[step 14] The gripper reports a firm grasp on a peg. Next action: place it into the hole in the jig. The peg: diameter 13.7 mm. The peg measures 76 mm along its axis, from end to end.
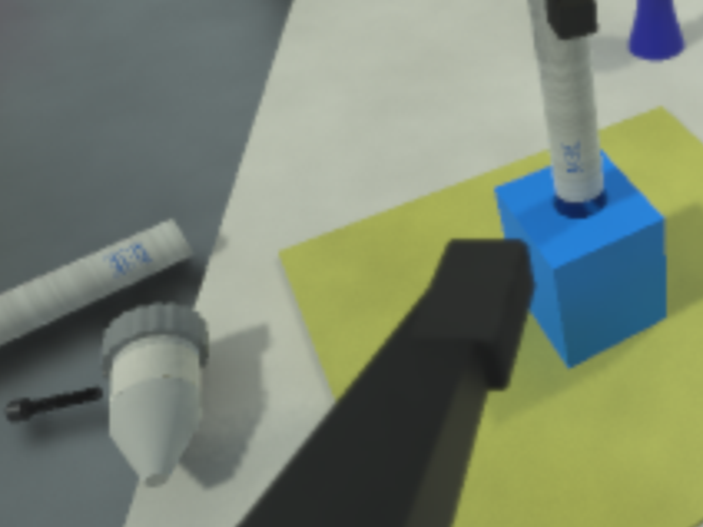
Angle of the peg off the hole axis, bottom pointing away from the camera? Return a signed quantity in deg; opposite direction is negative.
0.0

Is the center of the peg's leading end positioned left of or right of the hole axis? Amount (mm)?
right, 0.1 mm

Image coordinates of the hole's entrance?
(580, 199)

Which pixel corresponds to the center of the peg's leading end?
(579, 185)

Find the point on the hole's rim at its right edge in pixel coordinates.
(605, 196)

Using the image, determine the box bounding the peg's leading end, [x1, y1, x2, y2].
[554, 170, 603, 202]

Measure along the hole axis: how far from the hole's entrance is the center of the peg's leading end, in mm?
5.4 mm

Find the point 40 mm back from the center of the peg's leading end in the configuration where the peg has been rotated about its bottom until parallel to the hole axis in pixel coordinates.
(565, 66)

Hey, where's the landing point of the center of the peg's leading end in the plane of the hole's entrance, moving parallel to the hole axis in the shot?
(580, 199)
